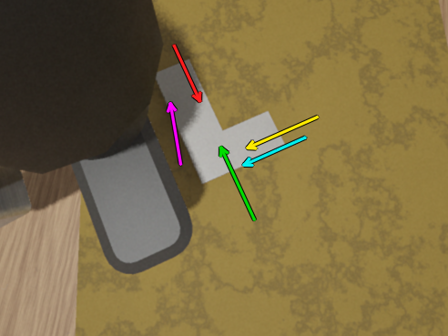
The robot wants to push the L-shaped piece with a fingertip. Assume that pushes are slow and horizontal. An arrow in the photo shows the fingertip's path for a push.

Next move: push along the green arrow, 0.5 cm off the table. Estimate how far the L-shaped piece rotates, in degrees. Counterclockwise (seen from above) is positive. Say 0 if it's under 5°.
0
